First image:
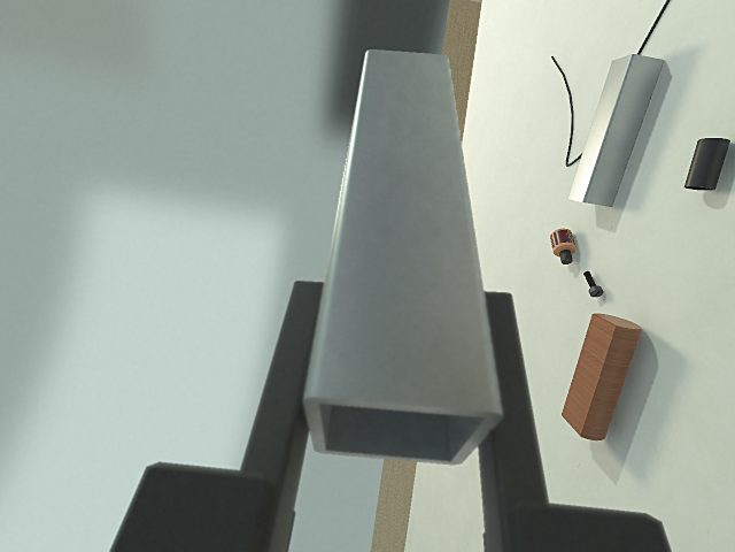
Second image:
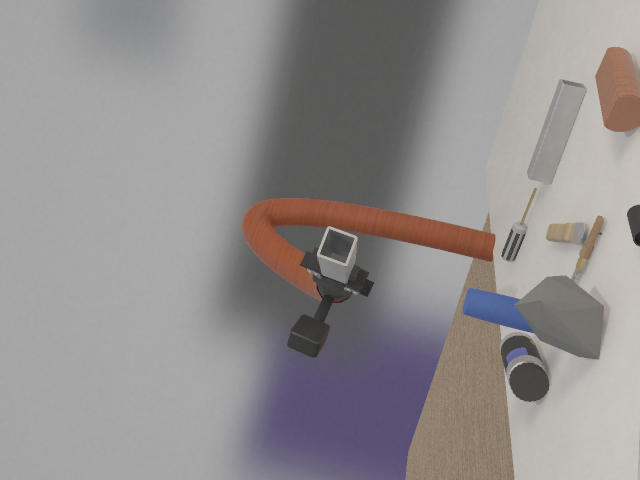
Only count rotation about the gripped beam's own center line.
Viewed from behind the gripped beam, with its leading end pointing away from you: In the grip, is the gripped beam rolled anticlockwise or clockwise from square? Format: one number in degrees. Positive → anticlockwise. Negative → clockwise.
-5
